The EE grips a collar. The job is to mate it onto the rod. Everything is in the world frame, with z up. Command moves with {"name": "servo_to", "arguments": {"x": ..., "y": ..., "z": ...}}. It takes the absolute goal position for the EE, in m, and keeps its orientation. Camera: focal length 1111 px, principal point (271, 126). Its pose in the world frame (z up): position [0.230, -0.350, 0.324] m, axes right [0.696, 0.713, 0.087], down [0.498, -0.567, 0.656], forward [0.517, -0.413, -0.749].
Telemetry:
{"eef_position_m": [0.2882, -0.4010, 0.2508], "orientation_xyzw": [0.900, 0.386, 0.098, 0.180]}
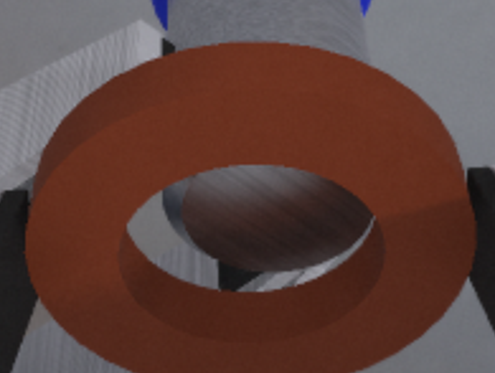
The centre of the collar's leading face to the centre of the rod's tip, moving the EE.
{"name": "servo_to", "arguments": {"x": 0.2934, "y": -0.4018, "z": 0.2470}}
